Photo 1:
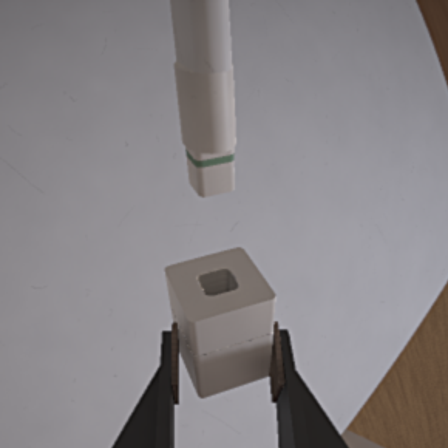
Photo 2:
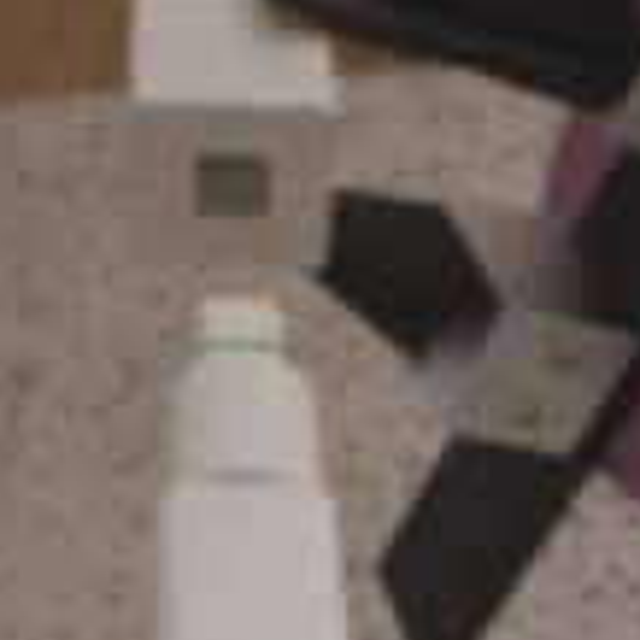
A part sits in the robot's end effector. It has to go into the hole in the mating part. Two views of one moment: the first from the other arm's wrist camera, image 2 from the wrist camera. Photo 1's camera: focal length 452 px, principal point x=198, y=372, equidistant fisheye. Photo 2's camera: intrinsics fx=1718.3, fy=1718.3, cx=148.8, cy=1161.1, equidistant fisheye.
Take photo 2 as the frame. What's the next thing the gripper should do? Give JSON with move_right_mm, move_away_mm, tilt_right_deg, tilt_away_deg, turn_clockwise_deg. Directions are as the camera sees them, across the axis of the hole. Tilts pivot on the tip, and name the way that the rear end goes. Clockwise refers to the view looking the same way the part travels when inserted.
{"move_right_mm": 0.0, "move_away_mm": 0.0, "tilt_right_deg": 0, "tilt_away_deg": 0, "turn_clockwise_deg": 0}
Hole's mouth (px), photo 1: x=217, y=281
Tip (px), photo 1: x=211, y=186
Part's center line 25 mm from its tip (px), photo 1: x=200, y=34
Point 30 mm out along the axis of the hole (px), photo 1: x=208, y=133
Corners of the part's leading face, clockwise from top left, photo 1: x=187, y=182, x=222, y=174, x=237, y=190, x=199, y=199
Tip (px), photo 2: x=236, y=329
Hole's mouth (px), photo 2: x=230, y=188
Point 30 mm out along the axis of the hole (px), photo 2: x=240, y=406
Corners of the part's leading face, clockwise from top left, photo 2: x=196, y=296, x=280, y=299, x=275, y=362, x=194, y=360
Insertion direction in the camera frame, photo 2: [0.01, -0.91, 0.42]
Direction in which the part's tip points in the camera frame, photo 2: [0.01, -0.91, 0.42]
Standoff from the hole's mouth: 21 mm
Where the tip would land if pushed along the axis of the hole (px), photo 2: x=230, y=188
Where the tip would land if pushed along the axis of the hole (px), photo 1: x=217, y=281
